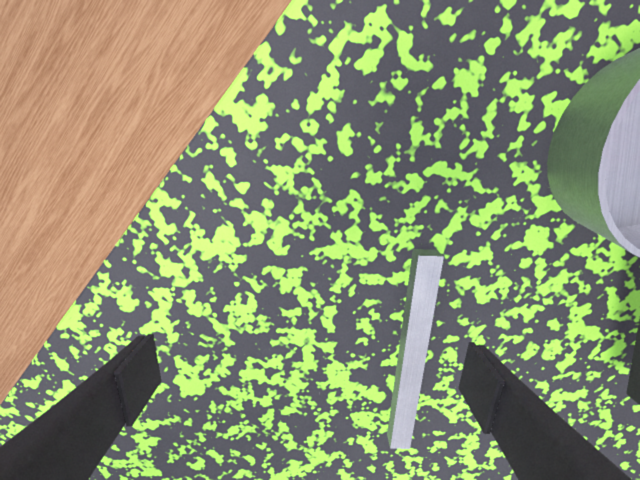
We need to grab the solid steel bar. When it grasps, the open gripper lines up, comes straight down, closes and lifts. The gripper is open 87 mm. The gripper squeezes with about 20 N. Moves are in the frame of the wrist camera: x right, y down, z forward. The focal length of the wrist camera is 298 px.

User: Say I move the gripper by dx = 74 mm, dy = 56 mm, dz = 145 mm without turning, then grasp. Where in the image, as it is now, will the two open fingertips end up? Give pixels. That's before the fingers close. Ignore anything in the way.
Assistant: (355, 355) and (467, 358)

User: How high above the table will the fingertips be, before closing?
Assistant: 7 mm

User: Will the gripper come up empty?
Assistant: No
